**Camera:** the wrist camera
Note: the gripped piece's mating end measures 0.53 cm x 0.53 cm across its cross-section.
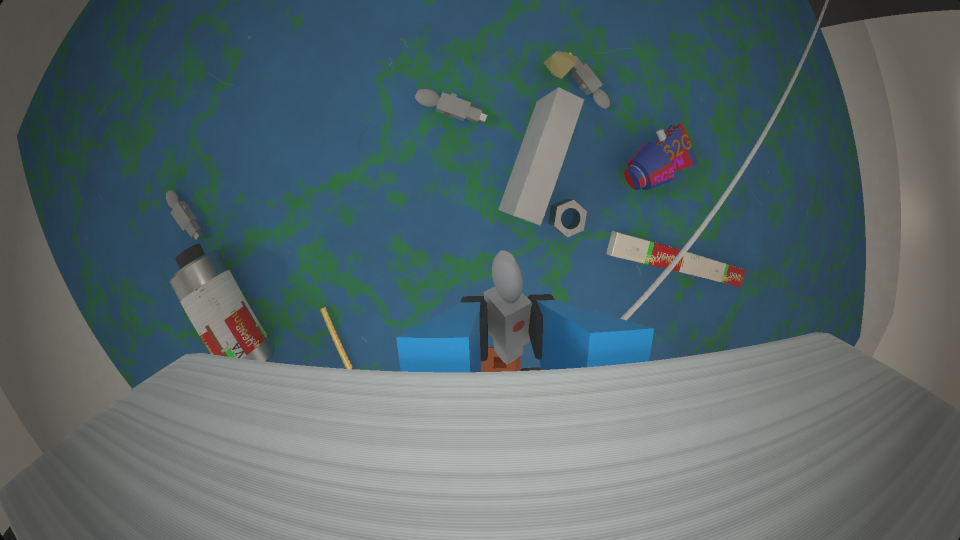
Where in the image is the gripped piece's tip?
(508, 357)
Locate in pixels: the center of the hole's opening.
(499, 362)
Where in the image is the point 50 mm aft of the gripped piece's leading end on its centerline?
(506, 266)
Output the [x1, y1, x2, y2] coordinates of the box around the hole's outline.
[493, 356, 506, 367]
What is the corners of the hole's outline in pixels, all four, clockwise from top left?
(493, 356), (506, 356), (506, 367), (493, 367)
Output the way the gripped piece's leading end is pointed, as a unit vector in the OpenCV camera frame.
[0.07, 0.73, 0.68]
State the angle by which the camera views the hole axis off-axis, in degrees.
30 degrees
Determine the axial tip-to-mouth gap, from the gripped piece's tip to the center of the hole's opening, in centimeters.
1.01 cm
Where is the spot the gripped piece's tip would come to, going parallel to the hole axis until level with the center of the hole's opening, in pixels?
(509, 369)
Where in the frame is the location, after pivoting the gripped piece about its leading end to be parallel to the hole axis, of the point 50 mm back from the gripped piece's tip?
(502, 270)
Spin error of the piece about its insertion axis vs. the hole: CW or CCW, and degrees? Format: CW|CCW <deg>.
CCW 34
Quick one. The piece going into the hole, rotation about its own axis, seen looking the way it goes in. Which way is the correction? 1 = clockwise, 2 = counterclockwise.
1
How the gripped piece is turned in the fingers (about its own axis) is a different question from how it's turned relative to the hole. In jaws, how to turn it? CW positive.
+31°
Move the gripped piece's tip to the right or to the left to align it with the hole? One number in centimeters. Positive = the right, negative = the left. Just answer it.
-0.38
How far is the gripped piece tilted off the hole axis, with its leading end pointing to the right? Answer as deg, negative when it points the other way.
-2
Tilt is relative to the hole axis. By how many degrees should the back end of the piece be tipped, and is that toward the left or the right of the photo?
2°, toward the left.
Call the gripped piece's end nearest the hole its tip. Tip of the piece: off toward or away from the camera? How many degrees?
Toward, 2°
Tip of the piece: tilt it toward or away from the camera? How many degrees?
Away, 2°
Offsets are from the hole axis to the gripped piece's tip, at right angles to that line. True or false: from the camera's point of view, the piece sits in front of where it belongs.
True
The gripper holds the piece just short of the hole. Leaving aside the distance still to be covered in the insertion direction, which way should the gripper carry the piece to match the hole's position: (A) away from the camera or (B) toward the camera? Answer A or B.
A
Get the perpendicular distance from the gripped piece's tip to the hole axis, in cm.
0.54 cm
